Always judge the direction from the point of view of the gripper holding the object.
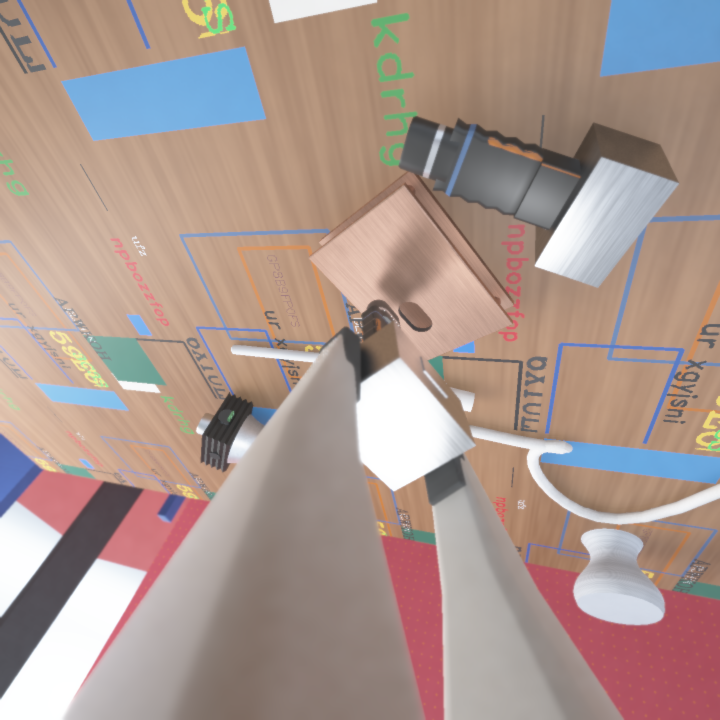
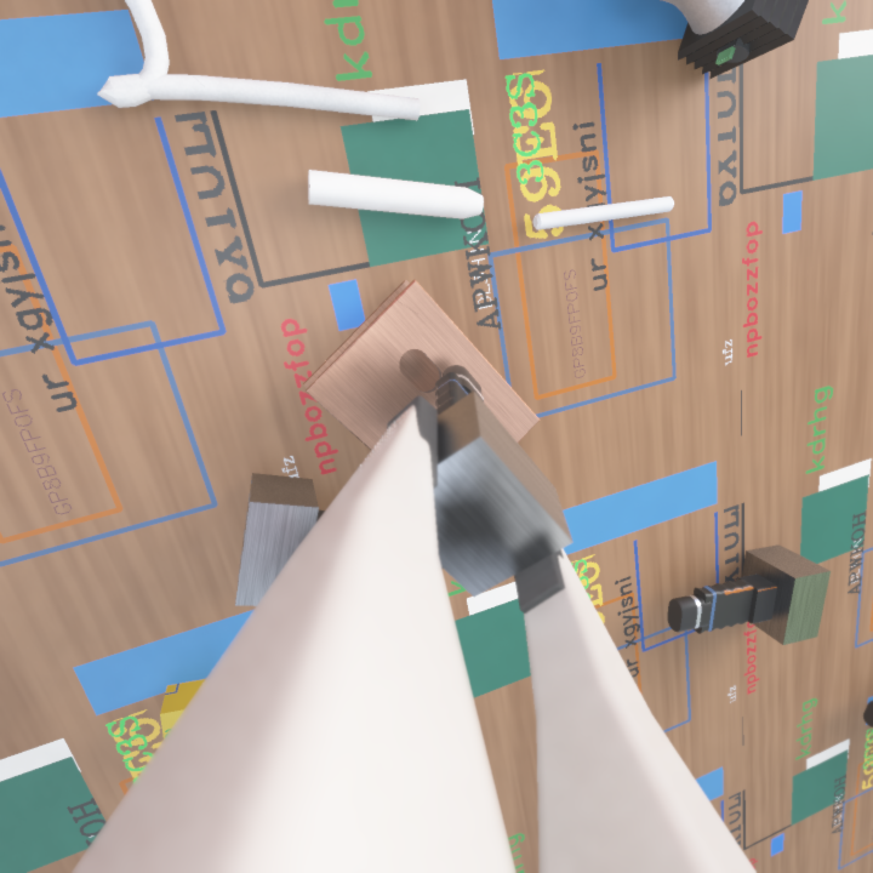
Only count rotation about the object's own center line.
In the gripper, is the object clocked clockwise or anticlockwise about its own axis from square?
Clockwise
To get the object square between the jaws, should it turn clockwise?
No
